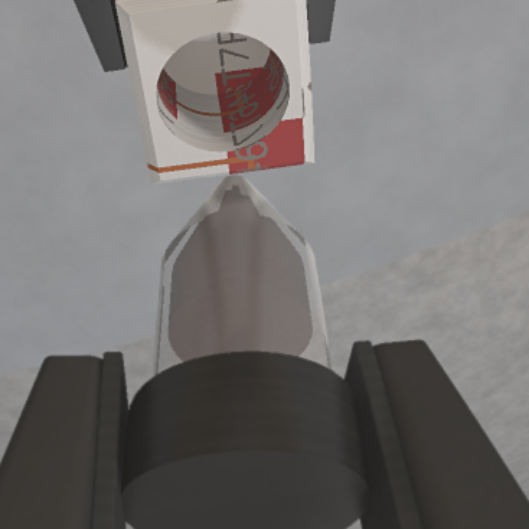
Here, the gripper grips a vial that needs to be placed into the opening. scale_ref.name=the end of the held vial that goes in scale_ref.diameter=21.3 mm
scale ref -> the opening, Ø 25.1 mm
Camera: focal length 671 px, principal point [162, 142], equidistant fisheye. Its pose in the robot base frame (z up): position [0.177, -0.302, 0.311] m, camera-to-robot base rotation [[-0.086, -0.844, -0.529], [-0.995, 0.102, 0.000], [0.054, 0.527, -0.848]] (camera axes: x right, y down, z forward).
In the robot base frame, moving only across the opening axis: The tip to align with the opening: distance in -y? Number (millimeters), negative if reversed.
0.3
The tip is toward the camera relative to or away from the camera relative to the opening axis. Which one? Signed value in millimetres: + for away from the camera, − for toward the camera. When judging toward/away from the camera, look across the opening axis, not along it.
4.2
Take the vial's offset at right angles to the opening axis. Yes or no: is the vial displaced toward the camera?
No
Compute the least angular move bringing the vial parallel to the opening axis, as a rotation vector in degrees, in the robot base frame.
[4, 1, 0]
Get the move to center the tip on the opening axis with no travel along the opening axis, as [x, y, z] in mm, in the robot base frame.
[4.3, -0.3, 0.0]
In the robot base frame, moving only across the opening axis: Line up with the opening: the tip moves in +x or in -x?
+x
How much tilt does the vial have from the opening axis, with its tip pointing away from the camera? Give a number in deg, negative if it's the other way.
-1.0
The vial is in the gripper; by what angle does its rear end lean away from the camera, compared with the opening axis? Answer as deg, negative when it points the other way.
1.0
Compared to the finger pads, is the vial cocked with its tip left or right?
right
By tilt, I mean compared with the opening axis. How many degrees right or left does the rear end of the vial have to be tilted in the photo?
3.7° right.
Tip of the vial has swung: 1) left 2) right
2
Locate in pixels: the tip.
[234, 188]
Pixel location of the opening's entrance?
[223, 94]
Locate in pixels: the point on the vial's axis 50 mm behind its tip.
[244, 473]
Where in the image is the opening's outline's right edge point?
[289, 83]
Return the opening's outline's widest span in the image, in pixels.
134 px
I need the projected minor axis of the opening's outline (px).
118 px
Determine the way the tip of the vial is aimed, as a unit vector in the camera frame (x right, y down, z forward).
[0.06, -0.55, 0.83]
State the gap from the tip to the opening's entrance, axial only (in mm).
23.9 mm
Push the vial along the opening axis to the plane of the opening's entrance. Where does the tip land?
[222, 115]
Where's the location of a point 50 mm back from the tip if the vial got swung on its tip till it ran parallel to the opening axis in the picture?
[274, 465]
